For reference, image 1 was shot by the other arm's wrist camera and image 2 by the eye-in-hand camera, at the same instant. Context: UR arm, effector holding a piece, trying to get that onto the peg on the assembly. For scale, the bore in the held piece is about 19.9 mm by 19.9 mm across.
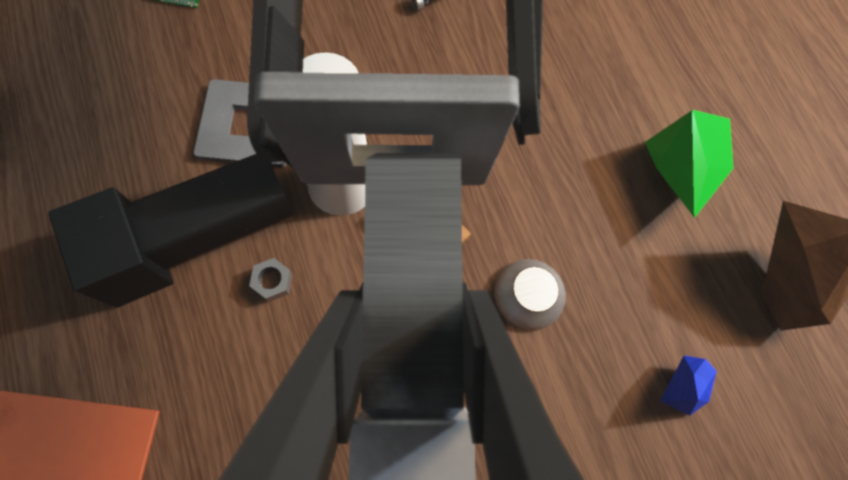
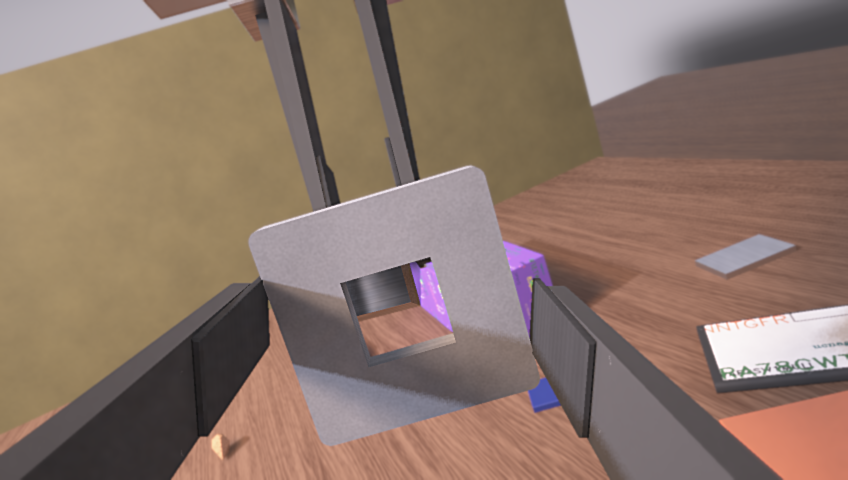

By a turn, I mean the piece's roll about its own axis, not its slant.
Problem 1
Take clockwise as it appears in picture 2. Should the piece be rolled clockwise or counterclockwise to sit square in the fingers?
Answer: Clockwise
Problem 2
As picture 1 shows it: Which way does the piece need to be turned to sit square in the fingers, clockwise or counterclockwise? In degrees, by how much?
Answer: Counterclockwise, 17 degrees
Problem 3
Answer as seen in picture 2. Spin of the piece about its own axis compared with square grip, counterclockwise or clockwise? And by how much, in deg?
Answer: Counterclockwise, 17 degrees
